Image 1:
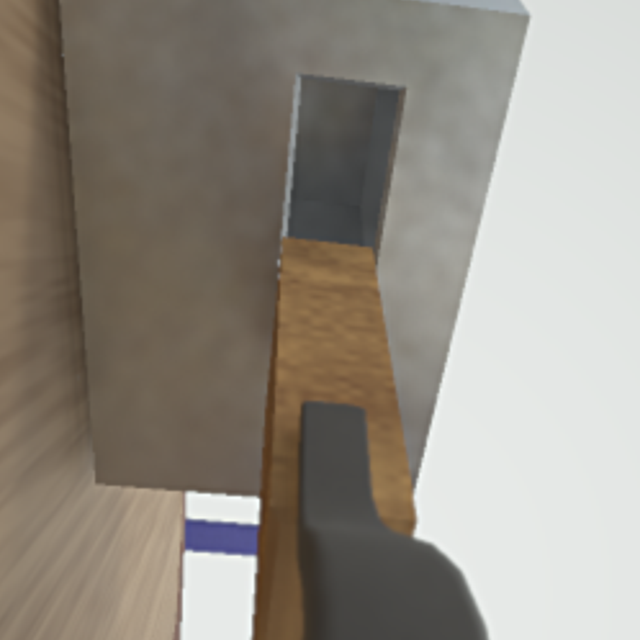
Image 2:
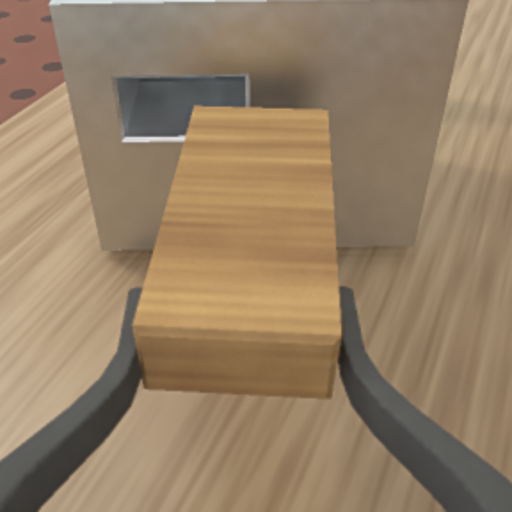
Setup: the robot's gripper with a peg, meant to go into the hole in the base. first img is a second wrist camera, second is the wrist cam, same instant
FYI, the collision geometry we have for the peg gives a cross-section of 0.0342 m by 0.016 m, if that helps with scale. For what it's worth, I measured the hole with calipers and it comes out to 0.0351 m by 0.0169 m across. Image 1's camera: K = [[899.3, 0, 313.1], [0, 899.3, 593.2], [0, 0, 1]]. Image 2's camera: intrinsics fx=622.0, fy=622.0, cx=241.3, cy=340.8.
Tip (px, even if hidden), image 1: (315, 330)
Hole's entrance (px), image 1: (337, 191)
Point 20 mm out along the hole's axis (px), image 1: (340, 238)
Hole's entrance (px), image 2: (182, 109)
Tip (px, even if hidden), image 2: (260, 135)
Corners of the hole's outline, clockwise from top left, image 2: (115, 80), (245, 77), (246, 137), (124, 138)
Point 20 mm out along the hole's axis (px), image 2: (178, 144)
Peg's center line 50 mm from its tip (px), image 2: (248, 248)
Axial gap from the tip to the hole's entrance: 12 mm
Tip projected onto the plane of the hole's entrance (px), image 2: (259, 114)
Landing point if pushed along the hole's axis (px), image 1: (315, 299)
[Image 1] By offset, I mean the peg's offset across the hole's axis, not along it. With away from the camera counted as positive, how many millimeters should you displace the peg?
-21 mm
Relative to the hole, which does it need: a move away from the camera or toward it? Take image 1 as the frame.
toward
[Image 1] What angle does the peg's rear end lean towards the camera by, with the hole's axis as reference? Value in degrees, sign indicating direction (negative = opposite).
4
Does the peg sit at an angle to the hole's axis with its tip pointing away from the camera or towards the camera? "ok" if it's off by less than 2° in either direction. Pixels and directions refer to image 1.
Away
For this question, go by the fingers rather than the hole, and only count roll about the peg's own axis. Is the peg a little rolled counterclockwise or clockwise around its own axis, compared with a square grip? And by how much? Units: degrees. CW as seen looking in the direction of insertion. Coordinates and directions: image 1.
0°
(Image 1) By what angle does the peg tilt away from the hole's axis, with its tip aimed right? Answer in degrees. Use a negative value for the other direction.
-1
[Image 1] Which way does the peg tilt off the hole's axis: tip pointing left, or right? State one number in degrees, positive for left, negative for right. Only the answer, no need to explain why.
1
